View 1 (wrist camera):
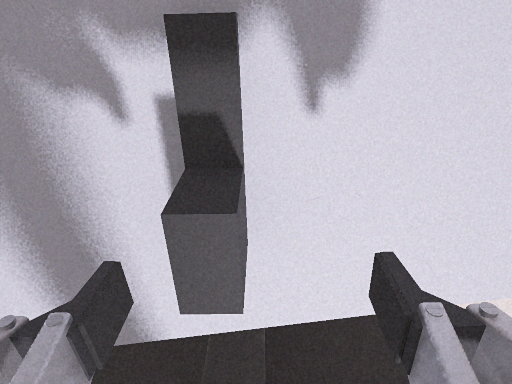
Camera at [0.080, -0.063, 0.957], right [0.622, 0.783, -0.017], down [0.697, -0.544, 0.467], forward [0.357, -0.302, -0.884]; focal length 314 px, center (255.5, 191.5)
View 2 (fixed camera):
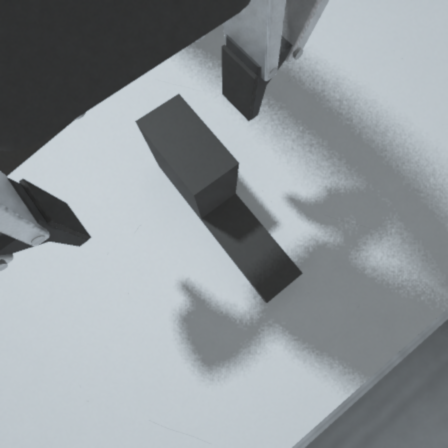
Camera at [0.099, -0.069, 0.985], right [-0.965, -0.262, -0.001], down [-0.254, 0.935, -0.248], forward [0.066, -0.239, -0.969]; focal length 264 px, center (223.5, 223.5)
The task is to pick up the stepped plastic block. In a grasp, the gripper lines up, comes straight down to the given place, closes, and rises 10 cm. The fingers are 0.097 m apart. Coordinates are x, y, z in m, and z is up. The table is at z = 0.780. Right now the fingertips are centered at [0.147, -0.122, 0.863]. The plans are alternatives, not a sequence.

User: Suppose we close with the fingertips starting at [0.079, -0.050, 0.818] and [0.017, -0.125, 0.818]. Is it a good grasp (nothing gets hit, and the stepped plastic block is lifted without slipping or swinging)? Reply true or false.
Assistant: false

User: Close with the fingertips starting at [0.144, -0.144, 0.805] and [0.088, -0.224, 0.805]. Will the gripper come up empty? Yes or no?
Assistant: Yes
